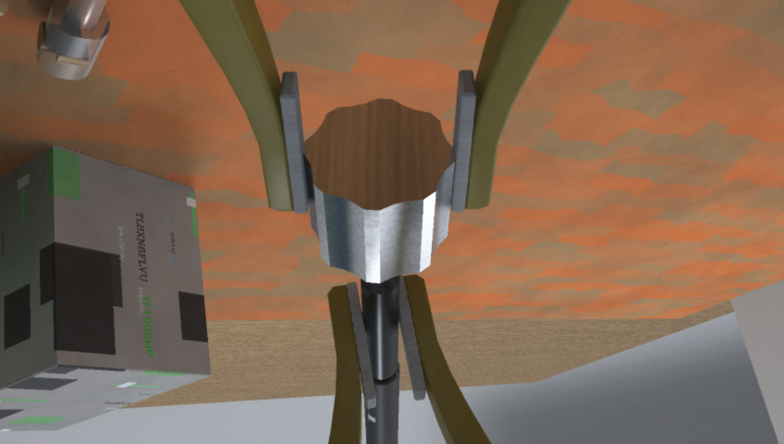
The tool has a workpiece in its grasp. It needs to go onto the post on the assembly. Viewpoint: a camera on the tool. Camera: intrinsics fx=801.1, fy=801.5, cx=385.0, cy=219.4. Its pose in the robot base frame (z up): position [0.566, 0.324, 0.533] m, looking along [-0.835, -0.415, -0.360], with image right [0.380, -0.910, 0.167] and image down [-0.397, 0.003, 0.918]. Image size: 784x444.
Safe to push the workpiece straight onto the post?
Yes. It's lined up and straight, so guide it straight on.
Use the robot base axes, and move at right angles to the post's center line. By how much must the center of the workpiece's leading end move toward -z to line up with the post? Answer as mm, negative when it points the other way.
-0.1
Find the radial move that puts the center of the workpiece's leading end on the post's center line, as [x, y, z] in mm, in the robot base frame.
[0.0, 0.0, 0.1]
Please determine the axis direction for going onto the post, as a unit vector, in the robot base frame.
[-0.90, -0.32, 0.29]
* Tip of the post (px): (380, 273)
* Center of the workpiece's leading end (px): (379, 227)
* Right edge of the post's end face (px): (392, 273)
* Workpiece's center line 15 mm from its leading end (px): (379, 178)
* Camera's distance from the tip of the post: 17.6 cm
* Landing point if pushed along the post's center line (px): (380, 273)
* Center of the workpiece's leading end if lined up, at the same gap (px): (379, 227)
